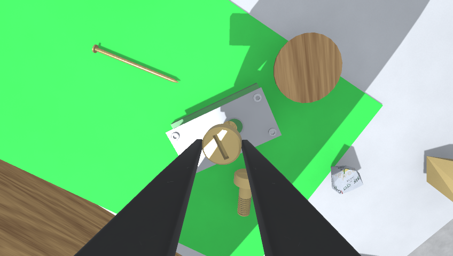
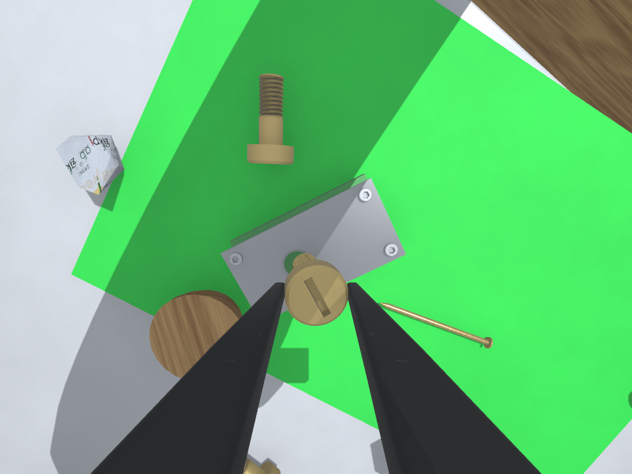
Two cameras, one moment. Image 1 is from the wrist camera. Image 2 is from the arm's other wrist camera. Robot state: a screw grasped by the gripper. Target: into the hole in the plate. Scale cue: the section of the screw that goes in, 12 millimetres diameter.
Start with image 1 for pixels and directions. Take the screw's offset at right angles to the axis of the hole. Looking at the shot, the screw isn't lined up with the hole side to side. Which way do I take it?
Right
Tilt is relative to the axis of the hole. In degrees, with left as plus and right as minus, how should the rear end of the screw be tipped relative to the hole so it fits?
-8°
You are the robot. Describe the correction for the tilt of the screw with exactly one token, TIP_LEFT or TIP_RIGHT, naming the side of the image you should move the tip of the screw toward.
TIP_LEFT
